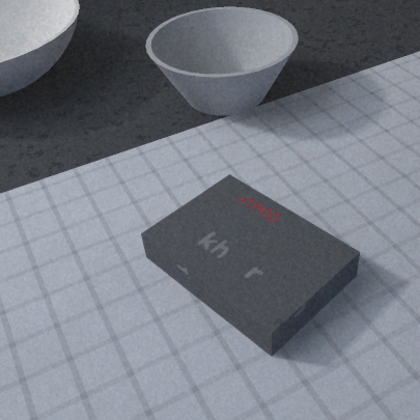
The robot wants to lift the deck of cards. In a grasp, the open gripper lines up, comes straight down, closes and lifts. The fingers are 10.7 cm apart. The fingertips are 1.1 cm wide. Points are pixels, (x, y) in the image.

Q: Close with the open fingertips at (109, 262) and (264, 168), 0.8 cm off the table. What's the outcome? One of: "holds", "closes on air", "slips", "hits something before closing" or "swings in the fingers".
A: holds
